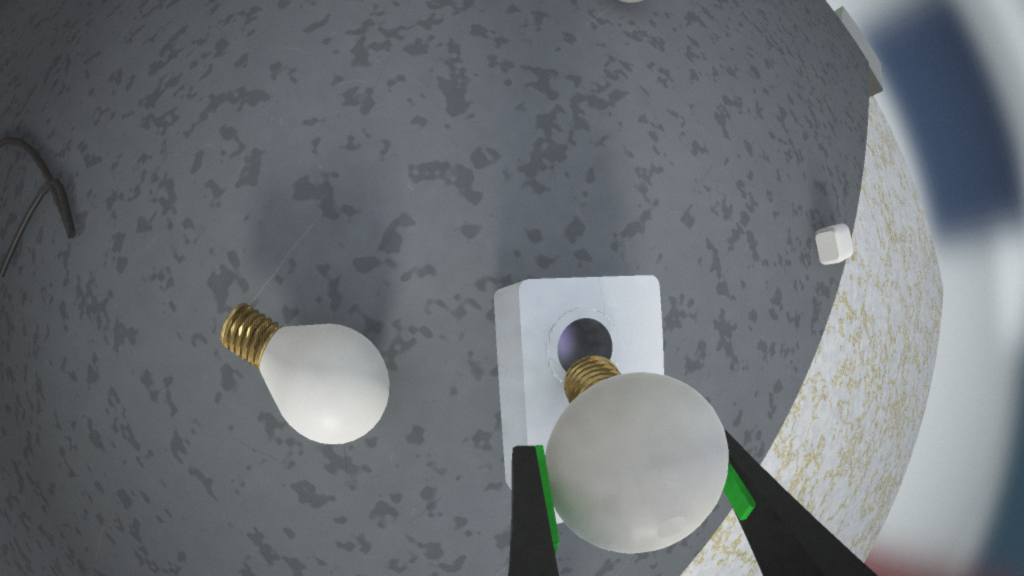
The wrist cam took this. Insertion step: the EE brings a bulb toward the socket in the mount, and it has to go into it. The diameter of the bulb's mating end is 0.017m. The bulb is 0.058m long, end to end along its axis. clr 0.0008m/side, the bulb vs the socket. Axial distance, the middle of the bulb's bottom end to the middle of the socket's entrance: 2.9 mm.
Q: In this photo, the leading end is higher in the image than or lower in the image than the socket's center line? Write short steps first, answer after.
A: Leading end at (590, 380), socket at (585, 348)
Gap along the axis ≈ 2.9 mm
Pushed straight in, it lands at (586, 378)
Its miss has a component of 29.1 px toward the bottom of the picture
Scale that way ≈ 3.32 px/mm
Offset = 29.1 / 3.32 = 8.8 mm
Final answer: Lower

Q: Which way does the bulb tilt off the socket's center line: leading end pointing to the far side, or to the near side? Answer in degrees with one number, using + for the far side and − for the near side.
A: 6

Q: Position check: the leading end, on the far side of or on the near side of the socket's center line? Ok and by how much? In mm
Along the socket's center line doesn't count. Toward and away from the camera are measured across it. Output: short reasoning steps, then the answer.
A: Leading end at (590, 380), socket at (585, 348)
Gap along the axis ≈ 2.9 mm
Pushed straight in, it lands at (586, 378)
Its miss has a component of 7.7 px to the far side
Scale that way ≈ 2.94 px/mm
Offset = 7.7 / 2.94 = 2.6 mm
Final answer: Far side, 2.6 mm

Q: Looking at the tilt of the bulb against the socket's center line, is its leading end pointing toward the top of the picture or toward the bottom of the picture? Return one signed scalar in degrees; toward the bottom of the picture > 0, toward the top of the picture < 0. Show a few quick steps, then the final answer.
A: Leading end at (590, 380)
50 mm back along its center line: (655, 497)
If it were straight, that would be at (712, 416)
The difference has a component of 91.8 px toward the bottom of the picture
At about 5.4 px/mm, that's 91.8 / 5.4 = 17.0 mm
Its rear end leans asin(17.0 / 50) = 20° that way, so its leading end points toward the top of the picture
Final answer: -20

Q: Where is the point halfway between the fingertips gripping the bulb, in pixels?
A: (626, 446)

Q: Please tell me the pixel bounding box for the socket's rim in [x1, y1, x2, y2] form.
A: [557, 318, 612, 379]

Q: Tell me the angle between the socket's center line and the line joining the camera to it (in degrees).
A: 27°

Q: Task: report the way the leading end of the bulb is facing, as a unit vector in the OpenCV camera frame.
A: [-0.06, -0.22, 0.97]

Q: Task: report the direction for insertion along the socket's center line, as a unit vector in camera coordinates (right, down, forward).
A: [-0.26, 0.08, 0.96]
